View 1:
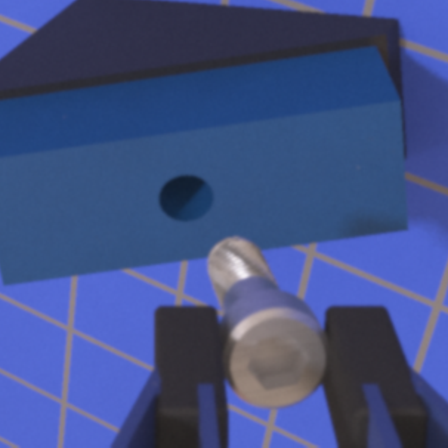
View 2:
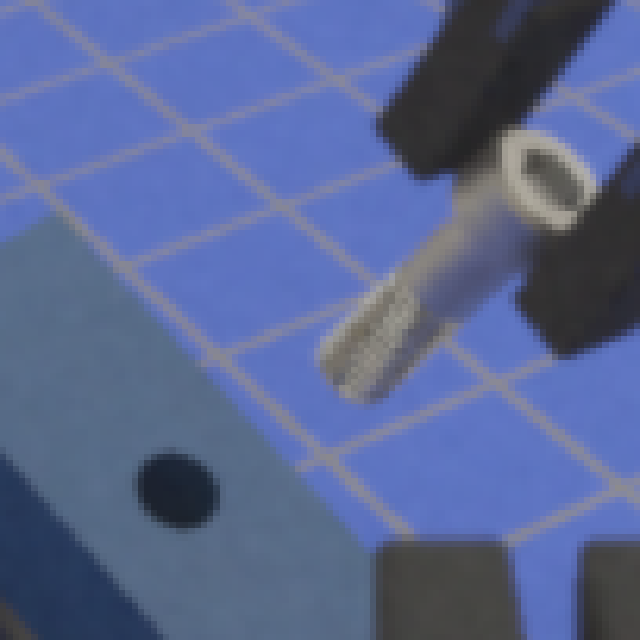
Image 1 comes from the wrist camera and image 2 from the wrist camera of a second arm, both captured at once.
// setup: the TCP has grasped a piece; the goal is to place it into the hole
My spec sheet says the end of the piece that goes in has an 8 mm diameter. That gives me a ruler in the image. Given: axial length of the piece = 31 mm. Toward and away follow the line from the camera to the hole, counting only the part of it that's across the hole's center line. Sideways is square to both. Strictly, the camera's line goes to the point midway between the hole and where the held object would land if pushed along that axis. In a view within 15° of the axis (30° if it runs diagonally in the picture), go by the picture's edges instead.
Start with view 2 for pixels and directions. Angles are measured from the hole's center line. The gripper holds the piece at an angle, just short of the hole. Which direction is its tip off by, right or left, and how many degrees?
Left, 9 degrees
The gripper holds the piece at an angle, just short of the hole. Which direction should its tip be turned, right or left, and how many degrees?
Right, 9 degrees
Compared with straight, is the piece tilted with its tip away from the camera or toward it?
It's tilted with its tip toward the camera.
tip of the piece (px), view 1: (235, 263)
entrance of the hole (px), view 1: (186, 198)
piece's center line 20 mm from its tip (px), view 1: (261, 322)
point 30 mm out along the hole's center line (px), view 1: (197, 315)
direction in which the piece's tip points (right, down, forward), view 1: [-0.09, -0.22, 0.97]
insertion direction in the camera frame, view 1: [-0.02, -0.46, 0.89]
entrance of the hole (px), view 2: (177, 490)
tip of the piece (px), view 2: (350, 371)
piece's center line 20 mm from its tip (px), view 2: (477, 251)
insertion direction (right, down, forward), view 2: [-0.33, 0.59, 0.74]
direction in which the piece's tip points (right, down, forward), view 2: [-0.54, 0.60, 0.59]
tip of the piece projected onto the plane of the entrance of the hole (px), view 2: (256, 508)
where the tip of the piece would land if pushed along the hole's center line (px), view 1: (220, 163)
